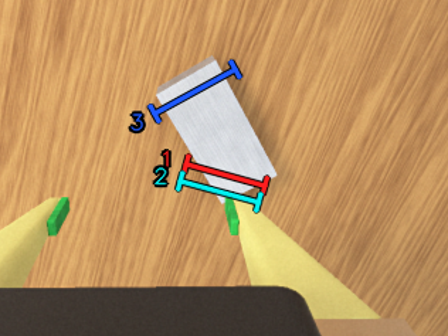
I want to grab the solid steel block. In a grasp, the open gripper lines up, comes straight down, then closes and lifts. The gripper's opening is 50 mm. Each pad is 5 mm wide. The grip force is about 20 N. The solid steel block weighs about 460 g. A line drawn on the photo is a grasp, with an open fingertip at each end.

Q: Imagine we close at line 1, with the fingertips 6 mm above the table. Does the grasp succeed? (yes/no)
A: no
